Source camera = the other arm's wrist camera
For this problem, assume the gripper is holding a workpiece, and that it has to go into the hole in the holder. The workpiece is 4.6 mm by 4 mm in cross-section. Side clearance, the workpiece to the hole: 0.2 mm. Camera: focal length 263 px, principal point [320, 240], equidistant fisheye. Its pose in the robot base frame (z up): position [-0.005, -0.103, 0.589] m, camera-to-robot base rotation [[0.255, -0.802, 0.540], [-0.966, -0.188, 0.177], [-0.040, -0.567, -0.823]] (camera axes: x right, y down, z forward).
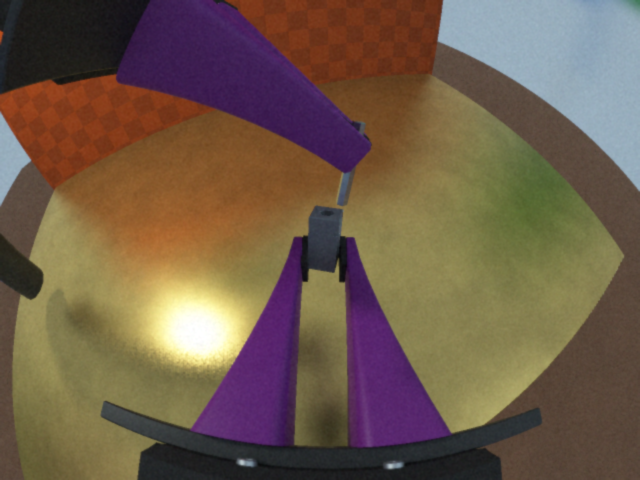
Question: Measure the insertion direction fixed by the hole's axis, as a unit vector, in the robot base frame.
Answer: [-0.40, -0.02, -0.92]

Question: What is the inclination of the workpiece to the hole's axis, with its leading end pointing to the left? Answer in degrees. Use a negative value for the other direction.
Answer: +7

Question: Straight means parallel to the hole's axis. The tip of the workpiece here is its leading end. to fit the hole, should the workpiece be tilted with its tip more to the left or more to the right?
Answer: right

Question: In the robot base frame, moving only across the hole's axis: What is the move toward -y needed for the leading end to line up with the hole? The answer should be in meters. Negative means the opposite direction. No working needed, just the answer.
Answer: -0.0046

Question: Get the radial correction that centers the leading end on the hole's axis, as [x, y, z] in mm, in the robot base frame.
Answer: [-3.5, 4.6, 1.4]

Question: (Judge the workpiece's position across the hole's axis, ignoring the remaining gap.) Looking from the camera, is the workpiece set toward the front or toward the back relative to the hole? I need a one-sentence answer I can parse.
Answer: It is set toward the back.

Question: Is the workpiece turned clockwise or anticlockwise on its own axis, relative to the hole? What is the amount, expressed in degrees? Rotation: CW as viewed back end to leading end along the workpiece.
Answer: Can't tell exactly from this view: somewhere between 18 degrees clockwise and 20 degrees anticlockwise. A closer look or another angle would help.

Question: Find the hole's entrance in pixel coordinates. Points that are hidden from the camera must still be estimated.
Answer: [326, 212]

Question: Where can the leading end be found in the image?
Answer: [341, 203]

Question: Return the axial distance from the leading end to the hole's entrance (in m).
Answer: 0.0028 m

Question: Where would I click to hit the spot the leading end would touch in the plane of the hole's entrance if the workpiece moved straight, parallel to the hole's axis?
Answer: [340, 210]
